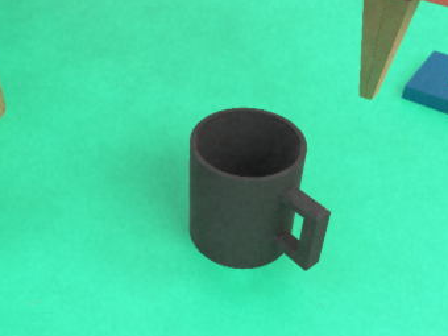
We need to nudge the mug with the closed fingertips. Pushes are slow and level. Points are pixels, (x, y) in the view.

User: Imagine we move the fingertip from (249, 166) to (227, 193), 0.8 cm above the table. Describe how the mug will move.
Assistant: It slides, and turns counterclockwise by about 20° (seen from above).
